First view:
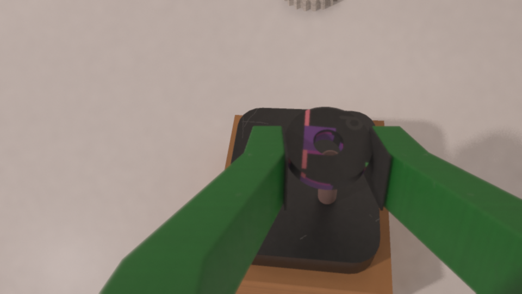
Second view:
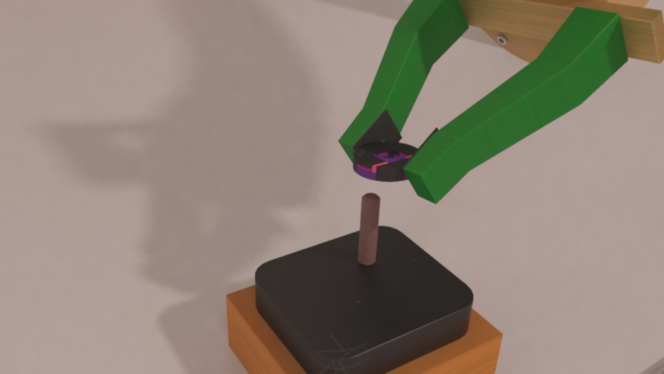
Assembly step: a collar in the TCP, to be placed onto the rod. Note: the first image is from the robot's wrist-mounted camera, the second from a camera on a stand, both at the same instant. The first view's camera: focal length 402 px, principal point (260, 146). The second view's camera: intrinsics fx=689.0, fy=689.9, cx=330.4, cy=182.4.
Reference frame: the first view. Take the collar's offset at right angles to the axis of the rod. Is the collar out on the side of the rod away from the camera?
No

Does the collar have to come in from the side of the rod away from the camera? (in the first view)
No

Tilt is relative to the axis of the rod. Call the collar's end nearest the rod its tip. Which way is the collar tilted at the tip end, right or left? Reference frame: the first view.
Left

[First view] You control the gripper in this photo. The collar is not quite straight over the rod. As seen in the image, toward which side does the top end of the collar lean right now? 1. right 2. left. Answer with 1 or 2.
1

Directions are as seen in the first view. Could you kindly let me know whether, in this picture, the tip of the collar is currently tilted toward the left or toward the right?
The tip is tilted toward the left.

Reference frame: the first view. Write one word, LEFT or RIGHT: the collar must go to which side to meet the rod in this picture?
RIGHT

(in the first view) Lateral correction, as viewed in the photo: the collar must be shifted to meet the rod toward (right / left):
Right

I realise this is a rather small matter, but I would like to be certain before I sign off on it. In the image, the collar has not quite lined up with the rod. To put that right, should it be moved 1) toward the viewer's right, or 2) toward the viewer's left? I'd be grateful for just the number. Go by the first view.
1
